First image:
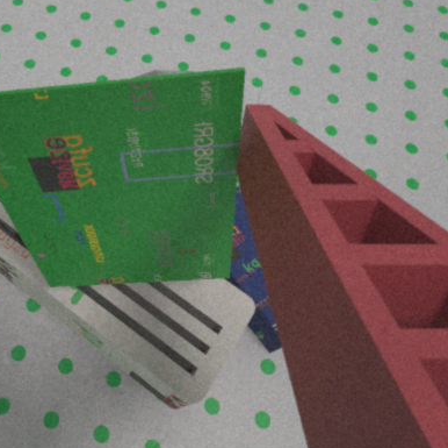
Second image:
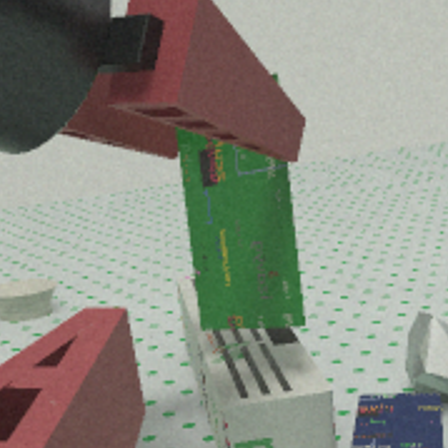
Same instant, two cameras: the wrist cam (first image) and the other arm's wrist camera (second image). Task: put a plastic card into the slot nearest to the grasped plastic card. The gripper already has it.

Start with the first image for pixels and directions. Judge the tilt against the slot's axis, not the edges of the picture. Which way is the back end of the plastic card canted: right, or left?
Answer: It's canted left.
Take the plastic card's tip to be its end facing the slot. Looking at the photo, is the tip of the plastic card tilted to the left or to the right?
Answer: To the right.
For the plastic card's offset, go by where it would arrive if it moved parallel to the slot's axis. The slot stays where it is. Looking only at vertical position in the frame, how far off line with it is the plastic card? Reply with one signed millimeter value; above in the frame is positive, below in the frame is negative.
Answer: +0.9 mm
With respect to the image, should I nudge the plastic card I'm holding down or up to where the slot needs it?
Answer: down
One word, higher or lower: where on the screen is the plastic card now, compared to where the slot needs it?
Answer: higher
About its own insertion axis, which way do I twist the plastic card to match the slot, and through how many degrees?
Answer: Clockwise, through 36.4 degrees.
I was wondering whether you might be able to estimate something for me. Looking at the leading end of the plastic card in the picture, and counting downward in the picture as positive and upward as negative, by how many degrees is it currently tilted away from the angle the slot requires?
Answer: +8.9°
